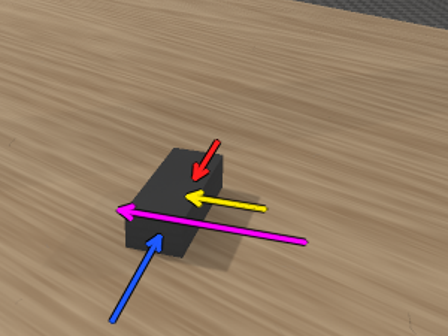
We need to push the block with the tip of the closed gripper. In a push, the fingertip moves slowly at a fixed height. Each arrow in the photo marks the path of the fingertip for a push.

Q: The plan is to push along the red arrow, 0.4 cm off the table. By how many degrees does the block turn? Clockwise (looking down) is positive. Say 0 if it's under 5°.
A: 0

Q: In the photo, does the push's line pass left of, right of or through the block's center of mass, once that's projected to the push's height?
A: Through it

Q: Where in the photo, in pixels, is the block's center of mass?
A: (177, 198)

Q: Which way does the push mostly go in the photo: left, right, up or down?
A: down

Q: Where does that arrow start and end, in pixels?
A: From (217, 142) to (195, 178)
